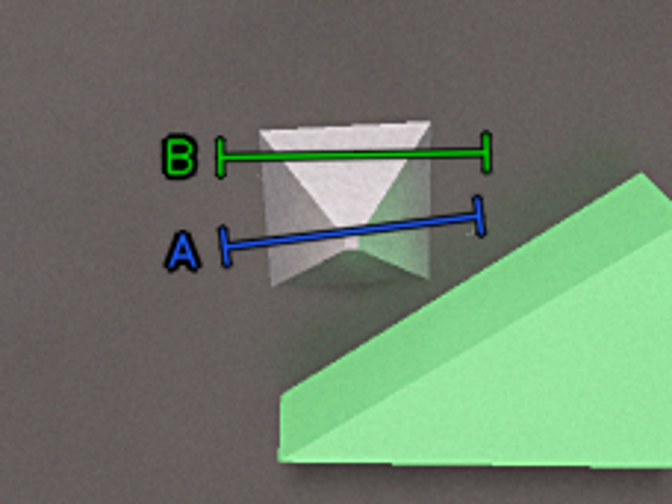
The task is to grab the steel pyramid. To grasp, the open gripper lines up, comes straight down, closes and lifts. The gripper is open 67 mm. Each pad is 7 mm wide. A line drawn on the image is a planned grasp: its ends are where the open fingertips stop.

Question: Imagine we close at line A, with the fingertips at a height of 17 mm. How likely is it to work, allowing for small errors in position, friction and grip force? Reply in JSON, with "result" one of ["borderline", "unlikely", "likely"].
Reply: {"result": "unlikely"}
